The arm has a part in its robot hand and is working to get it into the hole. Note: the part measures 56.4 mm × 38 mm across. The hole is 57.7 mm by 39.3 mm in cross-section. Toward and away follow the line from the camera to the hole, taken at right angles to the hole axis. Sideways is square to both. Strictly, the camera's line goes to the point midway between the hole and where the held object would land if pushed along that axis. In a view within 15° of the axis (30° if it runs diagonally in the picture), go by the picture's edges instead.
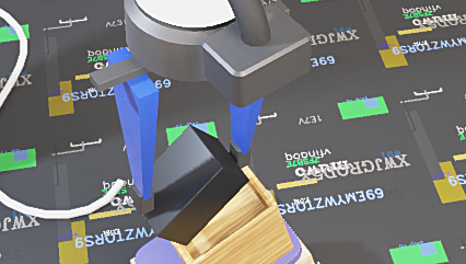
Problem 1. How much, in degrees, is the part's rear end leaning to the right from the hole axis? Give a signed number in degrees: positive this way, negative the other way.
-22

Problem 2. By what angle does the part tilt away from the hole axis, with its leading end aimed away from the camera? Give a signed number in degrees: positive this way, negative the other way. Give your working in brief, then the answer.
Leading end at (202, 191)
30 mm back along its center line: (175, 180)
If it were straight, that would be at (190, 167)
The difference has a component of 2.9 px nearer to the camera
At about 1.43 px/mm, that's 2.9 / 1.43 = 2.0 mm
Its rear end leans asin(2.0 / 30) = 4° that way, so its leading end points further from the camera
Answer: 4

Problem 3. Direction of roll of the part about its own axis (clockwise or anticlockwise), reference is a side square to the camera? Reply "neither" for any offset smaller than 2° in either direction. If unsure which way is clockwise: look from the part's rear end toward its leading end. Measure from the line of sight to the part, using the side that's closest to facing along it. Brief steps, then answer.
Across its leading end, its midline runs from (172, 223) to (233, 159)
Square to the camera, that would run from (185, 234) to (219, 149)
So it's rolled about 27° clockwise
Answer: clockwise
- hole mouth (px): (214, 209)
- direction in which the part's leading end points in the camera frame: [0.48, 0.37, 0.79]
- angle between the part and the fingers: 39°
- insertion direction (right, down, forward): [0.20, 0.62, 0.76]
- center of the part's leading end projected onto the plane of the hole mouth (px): (212, 211)
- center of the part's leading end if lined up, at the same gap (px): (205, 189)
